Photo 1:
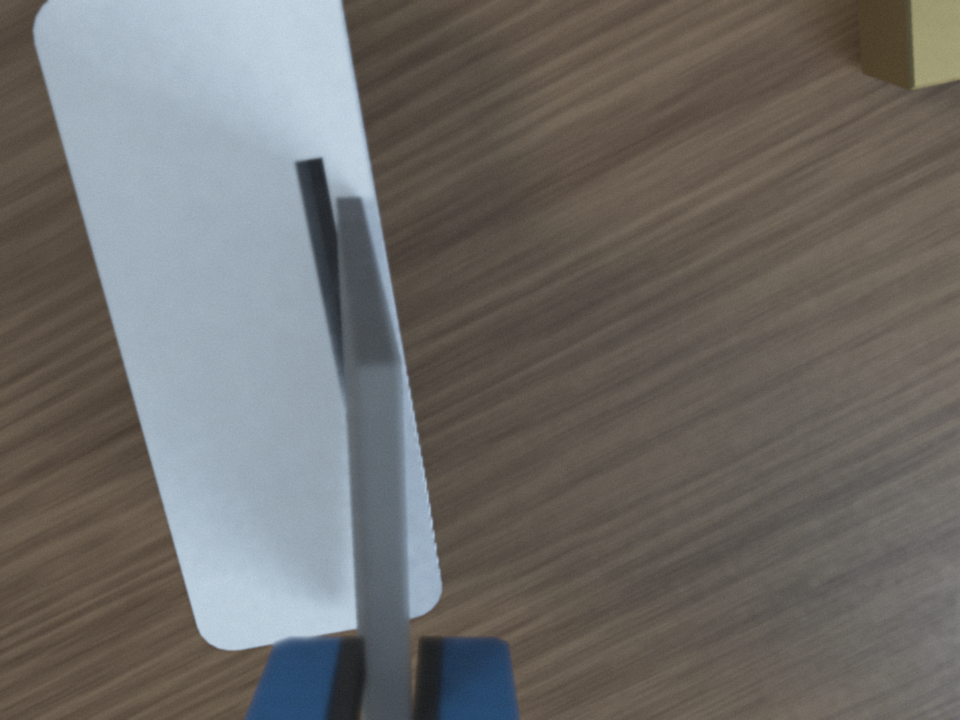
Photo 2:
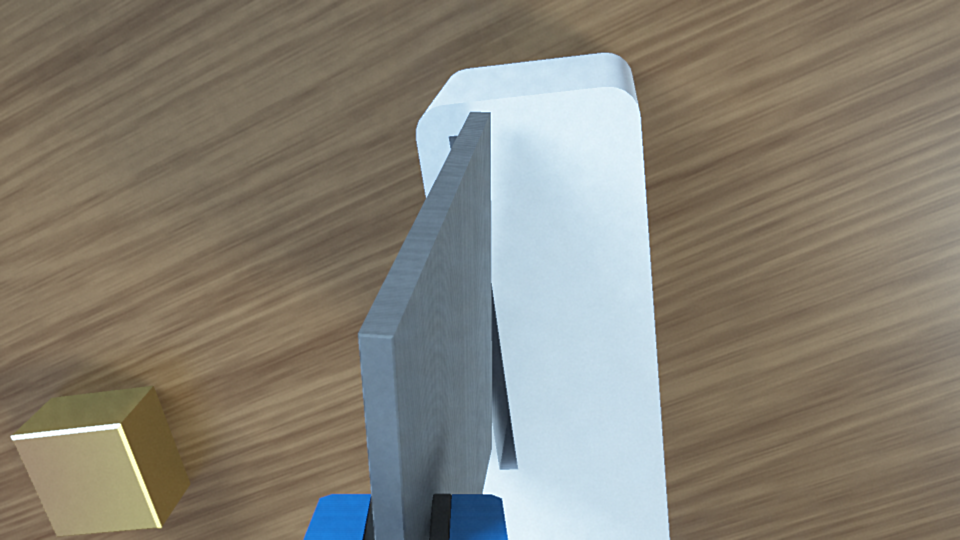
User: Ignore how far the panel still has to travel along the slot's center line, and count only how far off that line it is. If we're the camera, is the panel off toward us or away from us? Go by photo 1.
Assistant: away from us
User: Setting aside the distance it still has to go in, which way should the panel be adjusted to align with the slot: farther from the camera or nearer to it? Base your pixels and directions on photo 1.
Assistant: Nearer
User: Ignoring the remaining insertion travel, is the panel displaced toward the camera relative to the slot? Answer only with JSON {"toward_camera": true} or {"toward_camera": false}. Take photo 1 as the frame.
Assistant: {"toward_camera": false}
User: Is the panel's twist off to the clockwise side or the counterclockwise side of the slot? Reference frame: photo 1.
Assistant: clockwise
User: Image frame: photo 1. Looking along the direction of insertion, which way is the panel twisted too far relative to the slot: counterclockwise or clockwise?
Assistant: clockwise
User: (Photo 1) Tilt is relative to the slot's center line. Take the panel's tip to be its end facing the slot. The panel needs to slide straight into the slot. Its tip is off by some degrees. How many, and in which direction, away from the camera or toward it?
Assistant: 4 degrees, away from the camera.
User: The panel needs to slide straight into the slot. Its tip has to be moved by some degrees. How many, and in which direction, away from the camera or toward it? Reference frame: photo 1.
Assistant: 4 degrees, toward the camera.
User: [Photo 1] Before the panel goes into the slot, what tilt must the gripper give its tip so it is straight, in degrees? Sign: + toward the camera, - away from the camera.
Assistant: +4°
